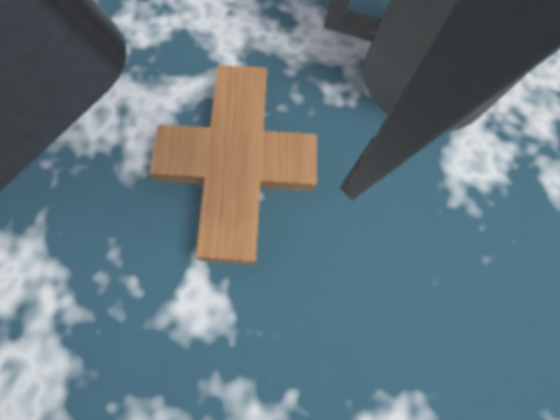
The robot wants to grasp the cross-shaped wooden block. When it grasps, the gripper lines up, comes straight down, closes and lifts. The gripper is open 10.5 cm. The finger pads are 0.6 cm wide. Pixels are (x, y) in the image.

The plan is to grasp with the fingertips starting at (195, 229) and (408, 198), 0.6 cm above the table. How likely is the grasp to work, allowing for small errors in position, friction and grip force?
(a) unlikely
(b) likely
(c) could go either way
c
